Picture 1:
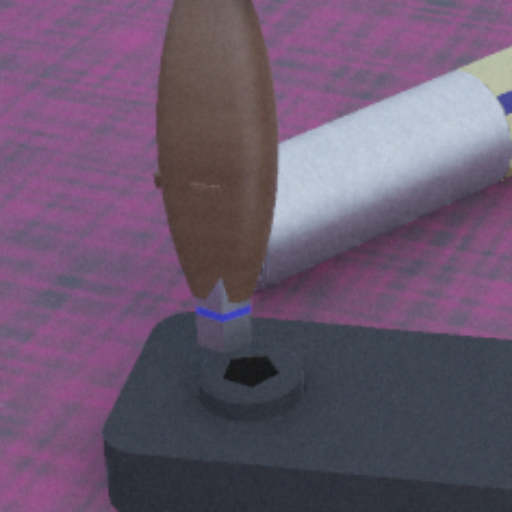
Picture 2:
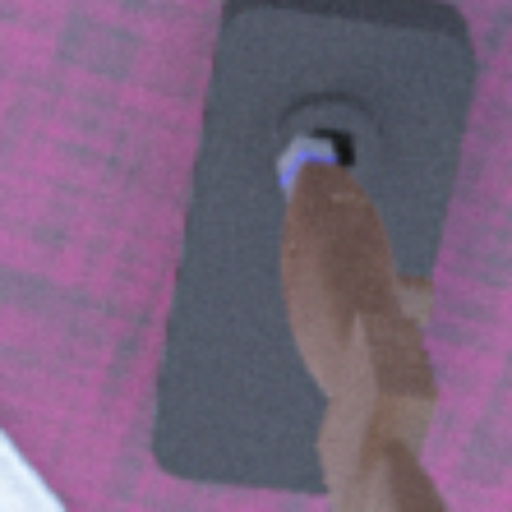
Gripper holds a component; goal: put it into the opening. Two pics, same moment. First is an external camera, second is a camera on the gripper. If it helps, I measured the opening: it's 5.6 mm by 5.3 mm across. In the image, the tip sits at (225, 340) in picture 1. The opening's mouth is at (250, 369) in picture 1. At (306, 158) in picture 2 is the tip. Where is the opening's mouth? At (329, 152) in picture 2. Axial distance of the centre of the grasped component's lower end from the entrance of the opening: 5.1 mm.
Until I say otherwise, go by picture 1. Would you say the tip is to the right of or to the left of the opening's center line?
left
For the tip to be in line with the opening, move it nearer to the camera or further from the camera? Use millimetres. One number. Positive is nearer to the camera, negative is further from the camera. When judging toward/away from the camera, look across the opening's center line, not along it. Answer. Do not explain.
-2.0
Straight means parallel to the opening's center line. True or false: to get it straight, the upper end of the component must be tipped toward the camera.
True
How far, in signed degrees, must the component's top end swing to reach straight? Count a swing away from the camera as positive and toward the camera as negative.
-6°
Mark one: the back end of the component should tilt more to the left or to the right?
left
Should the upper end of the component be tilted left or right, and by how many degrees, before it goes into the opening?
Left, 2 degrees
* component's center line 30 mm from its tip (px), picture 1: (214, 56)
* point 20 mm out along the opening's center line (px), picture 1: (238, 198)
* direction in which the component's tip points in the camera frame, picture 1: [-0.03, 0.91, 0.42]
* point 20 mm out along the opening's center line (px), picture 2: (335, 257)
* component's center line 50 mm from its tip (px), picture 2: (392, 479)
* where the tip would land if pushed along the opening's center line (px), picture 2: (305, 133)
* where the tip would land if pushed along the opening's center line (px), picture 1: (228, 382)
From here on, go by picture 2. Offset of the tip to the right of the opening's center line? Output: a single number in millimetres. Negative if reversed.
-2.1
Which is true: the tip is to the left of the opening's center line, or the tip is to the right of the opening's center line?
left
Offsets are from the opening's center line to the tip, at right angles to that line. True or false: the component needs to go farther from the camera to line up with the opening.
True
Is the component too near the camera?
Yes
